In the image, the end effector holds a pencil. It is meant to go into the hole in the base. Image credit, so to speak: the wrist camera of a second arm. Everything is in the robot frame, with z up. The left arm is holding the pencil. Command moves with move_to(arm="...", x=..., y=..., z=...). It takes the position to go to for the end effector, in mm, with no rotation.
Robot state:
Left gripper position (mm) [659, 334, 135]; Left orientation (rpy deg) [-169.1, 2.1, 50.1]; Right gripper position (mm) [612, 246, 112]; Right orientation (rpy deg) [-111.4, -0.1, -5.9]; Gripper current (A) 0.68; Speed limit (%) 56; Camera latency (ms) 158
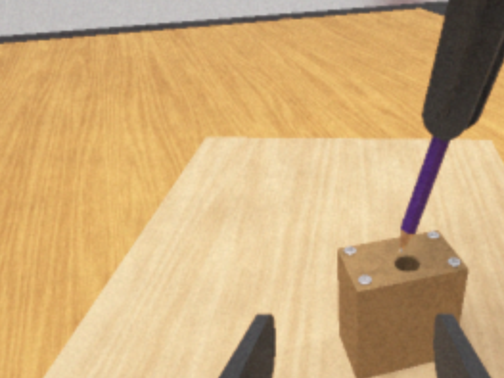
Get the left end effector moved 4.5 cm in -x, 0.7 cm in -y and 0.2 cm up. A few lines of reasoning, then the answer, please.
Now at [659, 334, 135]
Move by [-45, -7, 2]
x: 659 - 45 = 614
y: 334 - 7 = 327
z: 135 + 2 = 137
Answer: move_to(arm="left", x=614, y=327, z=137)
